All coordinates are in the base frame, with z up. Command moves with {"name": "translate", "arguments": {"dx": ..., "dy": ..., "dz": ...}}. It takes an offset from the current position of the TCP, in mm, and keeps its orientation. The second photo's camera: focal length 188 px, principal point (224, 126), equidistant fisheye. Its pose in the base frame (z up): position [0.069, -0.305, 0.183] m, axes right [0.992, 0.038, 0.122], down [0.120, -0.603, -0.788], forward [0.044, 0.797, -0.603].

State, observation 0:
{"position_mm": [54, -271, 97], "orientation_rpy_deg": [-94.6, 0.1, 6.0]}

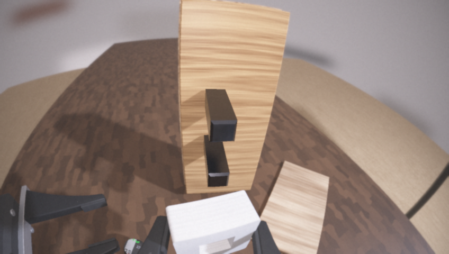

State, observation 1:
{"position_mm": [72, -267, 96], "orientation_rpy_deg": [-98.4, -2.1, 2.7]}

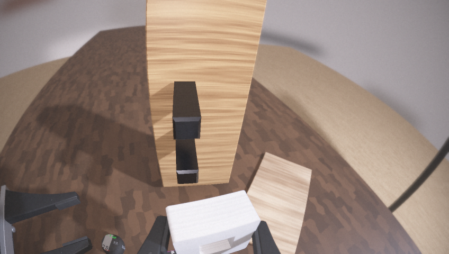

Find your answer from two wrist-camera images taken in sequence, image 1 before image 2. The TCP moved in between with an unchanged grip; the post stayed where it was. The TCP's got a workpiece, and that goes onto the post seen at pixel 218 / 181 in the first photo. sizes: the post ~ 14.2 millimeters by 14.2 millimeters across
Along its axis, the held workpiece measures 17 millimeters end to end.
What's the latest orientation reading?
[-98.4, -2.1, 2.7]
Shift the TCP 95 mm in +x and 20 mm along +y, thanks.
{"name": "translate", "arguments": {"dx": 95, "dy": 20, "dz": 0}}
